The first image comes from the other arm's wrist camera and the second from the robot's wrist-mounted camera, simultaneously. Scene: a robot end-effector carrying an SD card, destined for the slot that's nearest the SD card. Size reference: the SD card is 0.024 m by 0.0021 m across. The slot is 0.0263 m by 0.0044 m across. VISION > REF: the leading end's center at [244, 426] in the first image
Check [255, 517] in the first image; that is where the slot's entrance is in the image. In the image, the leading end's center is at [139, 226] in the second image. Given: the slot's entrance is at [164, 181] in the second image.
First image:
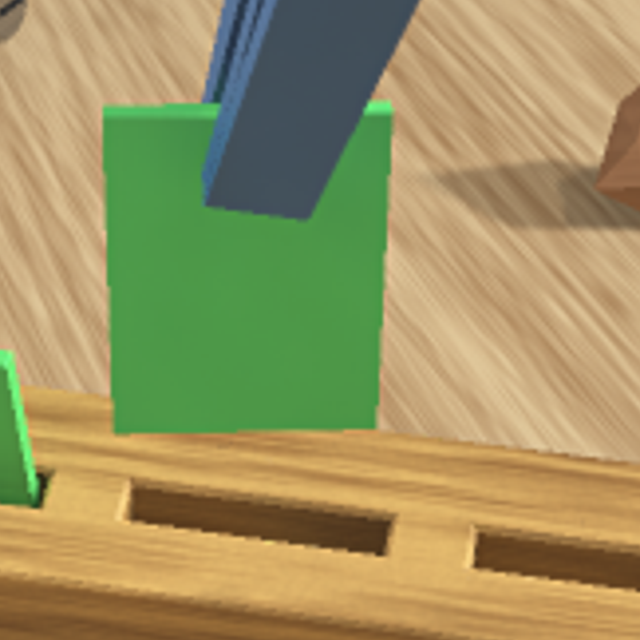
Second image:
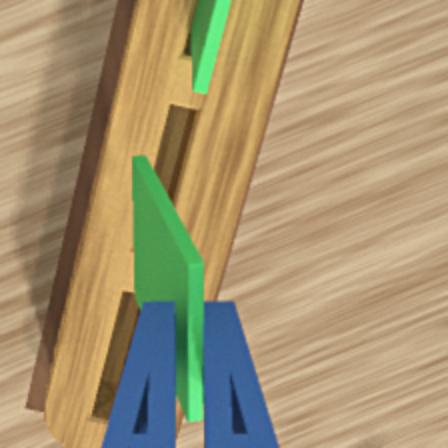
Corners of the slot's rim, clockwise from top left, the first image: [131, 482], [391, 517], [384, 553], [120, 516]
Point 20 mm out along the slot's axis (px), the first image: [246, 382]
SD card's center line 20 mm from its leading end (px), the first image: [246, 234]
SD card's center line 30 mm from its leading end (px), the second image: [192, 337]
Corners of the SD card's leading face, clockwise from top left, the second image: [131, 155], [145, 153], [147, 294], [134, 296]
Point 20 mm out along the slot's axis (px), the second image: [162, 235]
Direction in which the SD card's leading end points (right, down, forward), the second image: [-0.24, -0.43, 0.87]
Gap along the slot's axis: 1.79 cm
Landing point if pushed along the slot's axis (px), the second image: [143, 179]
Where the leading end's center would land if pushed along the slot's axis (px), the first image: [252, 545]

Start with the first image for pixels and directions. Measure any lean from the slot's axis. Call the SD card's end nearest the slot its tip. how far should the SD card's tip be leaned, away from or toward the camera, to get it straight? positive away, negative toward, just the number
+15°

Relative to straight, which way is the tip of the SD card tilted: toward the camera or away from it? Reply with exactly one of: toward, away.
toward

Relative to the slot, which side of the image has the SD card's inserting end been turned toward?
Left

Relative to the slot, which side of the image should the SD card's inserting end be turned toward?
Right

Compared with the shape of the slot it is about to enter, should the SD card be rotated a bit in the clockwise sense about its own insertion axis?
Yes

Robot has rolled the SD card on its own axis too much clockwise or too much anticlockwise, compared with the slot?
anticlockwise

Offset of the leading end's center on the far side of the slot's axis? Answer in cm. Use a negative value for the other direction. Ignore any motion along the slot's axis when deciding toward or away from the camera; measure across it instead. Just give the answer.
-0.34

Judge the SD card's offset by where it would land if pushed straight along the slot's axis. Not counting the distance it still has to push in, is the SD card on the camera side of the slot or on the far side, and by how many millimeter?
On the camera side, 3.4 mm.

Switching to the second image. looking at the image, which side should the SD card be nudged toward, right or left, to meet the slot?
right

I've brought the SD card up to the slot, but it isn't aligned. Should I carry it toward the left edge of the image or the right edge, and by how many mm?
The right edge, 3.5 mm
